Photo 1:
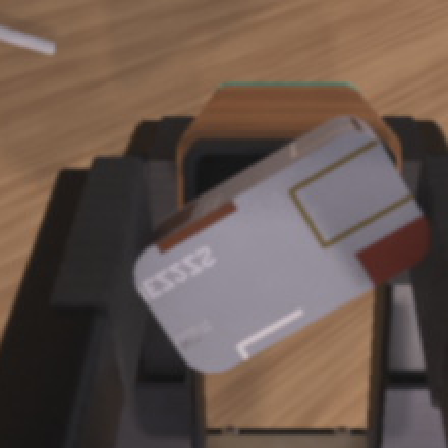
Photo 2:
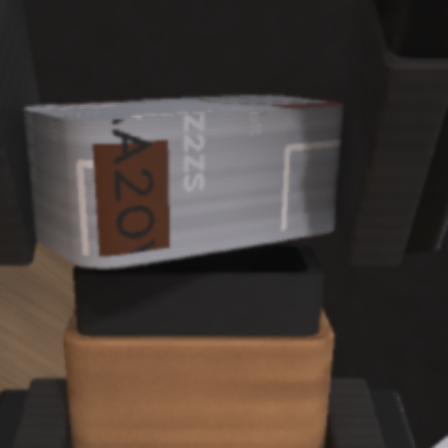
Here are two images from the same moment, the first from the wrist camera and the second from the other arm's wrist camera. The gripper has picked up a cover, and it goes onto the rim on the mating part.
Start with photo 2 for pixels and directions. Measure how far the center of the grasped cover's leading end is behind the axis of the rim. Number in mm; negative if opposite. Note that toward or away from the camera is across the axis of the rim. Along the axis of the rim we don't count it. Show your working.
Photo 2: leading end at (189, 233), rim at (198, 258)
Photo 1: leading end at (281, 224), rim at (289, 197)
Let g be the gap along the axis, d the offset away from photo 2's camera, and s the offset to the right in photo 2
s ≈ -1.5 mm
In photo 2 it looks 3.9 mm out along the axis: 0.96 g + 0.27 d = 3.9
In photo 1 it looks 4.8 mm out along the axis: 0.24 g - 0.97 d + 0.03 s = 4.8
Solving: g = 5.1 mm, d = -3.7 mm
=> -3.7

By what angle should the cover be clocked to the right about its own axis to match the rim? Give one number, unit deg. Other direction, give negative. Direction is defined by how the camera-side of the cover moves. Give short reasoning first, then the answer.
Across its leading end, its midline runs from (54, 253) to (301, 216)
Matched to the rim, that would run from (46, 233) to (331, 233)
So it's rolled about 31° to the right
=> -31

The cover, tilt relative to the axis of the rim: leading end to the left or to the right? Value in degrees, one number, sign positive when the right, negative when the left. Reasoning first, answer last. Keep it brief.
Leading end at (189, 233)
10 mm back along its center line: (188, 168)
If it were straight, that would be at (188, 168)
The difference has a component of 0.0 px to the right
At about 6.55 px/mm, that's 0.0 / 6.55 = 0.0 mm
Its tail end leans asin(0.0 / 10) = 0° that way
=> 0

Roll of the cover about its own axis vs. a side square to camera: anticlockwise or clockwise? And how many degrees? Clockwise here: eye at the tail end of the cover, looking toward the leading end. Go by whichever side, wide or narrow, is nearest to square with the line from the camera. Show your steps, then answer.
Across its leading end, its midline runs from (54, 253) to (301, 216)
Square to the camera, that would run from (46, 233) to (330, 232)
So it's rolled about 30° anticlockwise
=> 30° anticlockwise

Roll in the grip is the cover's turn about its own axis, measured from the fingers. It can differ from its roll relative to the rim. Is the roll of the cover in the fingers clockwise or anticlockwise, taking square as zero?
anticlockwise

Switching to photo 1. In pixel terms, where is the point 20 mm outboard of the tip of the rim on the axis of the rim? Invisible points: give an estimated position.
(290, 226)

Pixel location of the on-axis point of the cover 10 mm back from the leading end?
(281, 240)

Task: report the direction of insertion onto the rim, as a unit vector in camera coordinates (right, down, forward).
[0.01, -0.19, 0.98]

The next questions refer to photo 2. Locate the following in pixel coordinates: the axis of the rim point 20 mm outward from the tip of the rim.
(198, 131)

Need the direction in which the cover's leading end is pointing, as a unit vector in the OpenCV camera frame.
[0.00, 0.90, 0.43]

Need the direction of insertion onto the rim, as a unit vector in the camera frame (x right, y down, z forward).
[0.00, 0.90, 0.43]

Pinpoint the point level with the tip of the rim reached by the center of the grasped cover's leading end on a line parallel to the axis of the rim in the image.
(189, 264)

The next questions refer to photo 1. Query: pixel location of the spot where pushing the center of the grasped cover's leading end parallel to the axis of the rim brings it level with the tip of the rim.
(281, 216)

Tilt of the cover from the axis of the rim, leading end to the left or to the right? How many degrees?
0°
